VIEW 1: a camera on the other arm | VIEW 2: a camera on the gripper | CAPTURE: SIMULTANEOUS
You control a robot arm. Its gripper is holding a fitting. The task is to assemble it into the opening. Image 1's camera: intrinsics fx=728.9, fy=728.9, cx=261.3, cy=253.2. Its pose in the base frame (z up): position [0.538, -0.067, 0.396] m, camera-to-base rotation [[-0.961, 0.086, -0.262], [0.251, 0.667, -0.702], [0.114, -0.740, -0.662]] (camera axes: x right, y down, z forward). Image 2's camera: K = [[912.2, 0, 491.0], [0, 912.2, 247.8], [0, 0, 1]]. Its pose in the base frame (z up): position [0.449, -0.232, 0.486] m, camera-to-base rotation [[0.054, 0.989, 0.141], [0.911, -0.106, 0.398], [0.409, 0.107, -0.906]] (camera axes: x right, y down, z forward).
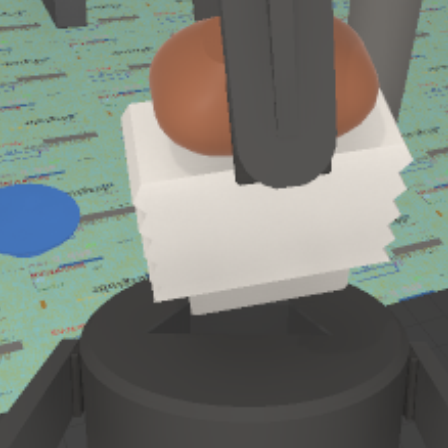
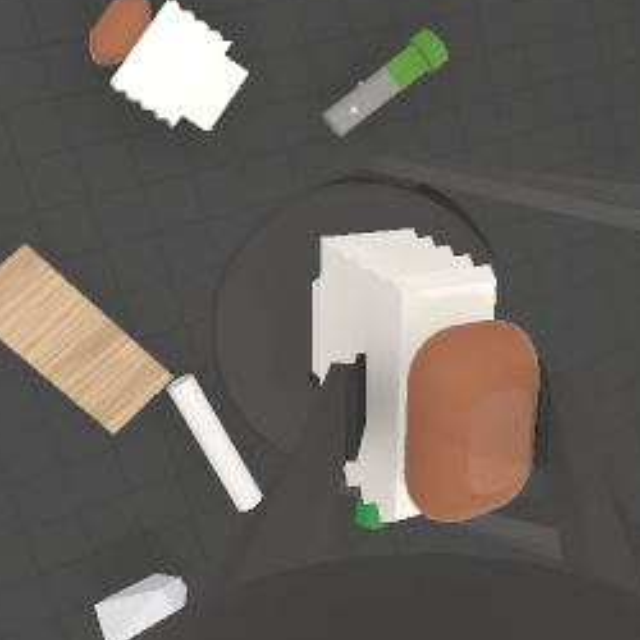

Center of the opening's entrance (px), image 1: [238, 316]
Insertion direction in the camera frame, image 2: [-0.05, -0.13, 0.99]
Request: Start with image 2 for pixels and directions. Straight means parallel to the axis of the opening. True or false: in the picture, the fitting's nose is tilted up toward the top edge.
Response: True
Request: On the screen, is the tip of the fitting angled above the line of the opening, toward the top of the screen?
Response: Yes
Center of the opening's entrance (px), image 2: [349, 339]
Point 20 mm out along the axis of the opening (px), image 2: [340, 360]
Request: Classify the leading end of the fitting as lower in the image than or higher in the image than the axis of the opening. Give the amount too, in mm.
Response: Higher, 6 mm
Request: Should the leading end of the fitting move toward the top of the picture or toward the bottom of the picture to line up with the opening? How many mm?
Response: Down, 6 mm
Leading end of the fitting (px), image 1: [264, 279]
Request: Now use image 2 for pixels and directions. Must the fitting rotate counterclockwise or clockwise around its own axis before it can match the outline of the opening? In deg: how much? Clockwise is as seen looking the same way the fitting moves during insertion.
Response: Clockwise, 11 degrees
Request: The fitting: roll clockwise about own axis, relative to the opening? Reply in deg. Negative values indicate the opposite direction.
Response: -11
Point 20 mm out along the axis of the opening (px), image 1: [239, 235]
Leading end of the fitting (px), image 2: [338, 321]
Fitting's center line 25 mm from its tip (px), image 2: [387, 358]
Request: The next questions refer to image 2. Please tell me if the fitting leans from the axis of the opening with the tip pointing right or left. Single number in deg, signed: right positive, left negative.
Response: -31
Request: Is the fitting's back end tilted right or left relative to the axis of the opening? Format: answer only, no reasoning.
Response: Right
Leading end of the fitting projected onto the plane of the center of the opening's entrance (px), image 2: [342, 314]
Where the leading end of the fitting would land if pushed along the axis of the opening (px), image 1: [263, 311]
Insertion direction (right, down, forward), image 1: [-0.02, 0.93, 0.36]
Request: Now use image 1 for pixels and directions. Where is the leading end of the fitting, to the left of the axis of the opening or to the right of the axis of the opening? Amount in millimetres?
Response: Right, 6 mm
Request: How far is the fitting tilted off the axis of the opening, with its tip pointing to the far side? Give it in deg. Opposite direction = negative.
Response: 32
